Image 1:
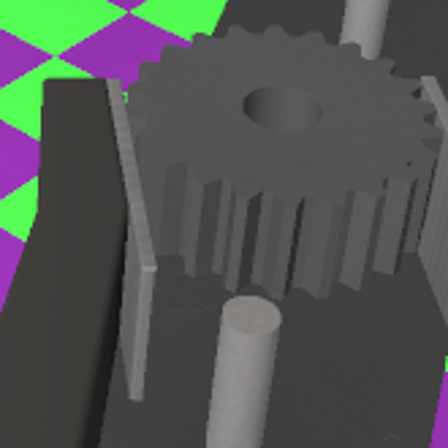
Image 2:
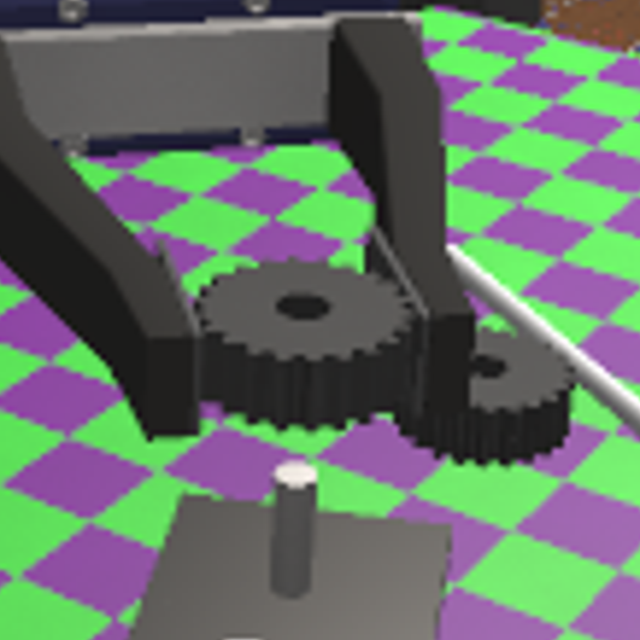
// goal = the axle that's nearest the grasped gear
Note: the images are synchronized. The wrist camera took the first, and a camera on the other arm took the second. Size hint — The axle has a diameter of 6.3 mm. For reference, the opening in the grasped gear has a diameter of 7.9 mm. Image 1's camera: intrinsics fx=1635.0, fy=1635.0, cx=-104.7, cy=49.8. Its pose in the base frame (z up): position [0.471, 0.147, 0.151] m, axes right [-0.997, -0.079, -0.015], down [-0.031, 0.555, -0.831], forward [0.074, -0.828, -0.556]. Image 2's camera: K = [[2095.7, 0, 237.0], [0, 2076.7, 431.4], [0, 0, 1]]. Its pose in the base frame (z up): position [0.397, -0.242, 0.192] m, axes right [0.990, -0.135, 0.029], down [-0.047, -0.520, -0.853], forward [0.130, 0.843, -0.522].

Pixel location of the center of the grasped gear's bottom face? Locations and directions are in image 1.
[269, 198]

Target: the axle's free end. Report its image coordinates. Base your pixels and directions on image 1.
[251, 314]

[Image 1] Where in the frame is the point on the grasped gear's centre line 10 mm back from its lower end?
[280, 120]

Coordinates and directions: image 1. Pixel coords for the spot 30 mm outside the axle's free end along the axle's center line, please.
[283, 91]

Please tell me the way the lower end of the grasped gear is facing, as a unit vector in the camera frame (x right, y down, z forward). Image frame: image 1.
[0.02, 0.83, 0.55]

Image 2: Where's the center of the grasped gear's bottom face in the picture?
[299, 377]

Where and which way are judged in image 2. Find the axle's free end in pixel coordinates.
[295, 473]

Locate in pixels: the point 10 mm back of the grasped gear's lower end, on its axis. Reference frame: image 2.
[303, 316]

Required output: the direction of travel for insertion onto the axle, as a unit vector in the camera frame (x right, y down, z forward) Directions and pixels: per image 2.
[-0.03, 0.85, 0.52]

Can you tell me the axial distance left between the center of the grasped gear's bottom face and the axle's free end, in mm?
16

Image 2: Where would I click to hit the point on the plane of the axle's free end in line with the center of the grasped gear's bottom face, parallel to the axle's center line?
[295, 473]

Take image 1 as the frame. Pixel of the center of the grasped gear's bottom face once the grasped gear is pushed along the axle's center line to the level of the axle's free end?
[252, 315]

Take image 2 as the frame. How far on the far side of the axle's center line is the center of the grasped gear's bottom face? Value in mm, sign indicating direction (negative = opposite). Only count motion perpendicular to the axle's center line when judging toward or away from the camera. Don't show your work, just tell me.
0

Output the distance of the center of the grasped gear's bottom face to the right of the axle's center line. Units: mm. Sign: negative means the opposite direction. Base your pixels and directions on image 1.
0
